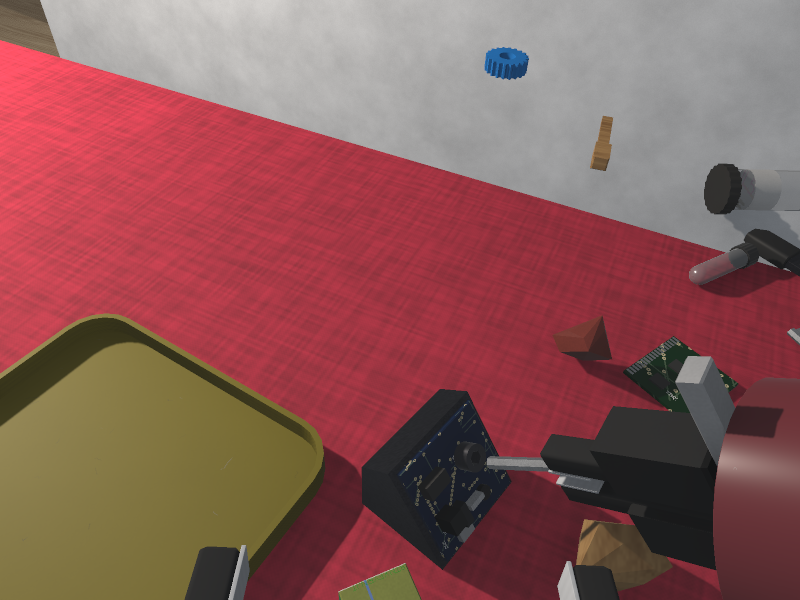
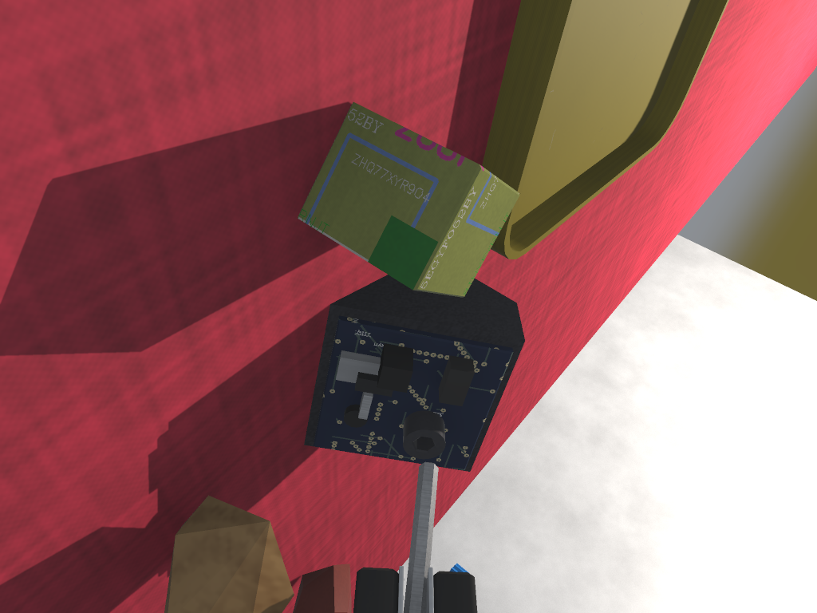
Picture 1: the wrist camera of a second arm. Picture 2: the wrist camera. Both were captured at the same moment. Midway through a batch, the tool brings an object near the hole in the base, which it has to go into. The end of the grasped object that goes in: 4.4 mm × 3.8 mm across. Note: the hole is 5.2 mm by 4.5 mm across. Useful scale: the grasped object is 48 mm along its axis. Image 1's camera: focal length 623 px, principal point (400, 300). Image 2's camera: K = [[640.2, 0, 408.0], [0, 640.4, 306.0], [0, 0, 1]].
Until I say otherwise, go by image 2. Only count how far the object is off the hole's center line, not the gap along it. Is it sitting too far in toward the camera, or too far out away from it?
Too far in toward the camera
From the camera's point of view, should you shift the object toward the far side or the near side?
The far side
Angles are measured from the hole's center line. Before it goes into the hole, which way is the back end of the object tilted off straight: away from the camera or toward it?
The back end is tilted 12.1° away from the camera.
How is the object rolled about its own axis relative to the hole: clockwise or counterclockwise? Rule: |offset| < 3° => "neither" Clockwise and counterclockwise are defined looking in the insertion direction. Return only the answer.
counterclockwise
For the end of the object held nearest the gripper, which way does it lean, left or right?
left
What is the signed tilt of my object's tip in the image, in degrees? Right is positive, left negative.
5.8°
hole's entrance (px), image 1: (476, 458)
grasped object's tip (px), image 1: (489, 462)
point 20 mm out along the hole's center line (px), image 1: (520, 467)
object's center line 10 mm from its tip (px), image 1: (515, 463)
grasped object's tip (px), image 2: (428, 465)
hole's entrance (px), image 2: (424, 444)
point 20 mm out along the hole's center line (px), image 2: (424, 516)
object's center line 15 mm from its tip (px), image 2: (422, 530)
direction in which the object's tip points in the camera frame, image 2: [0.11, -0.73, 0.67]
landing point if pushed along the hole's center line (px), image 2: (428, 441)
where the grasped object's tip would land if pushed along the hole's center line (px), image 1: (473, 459)
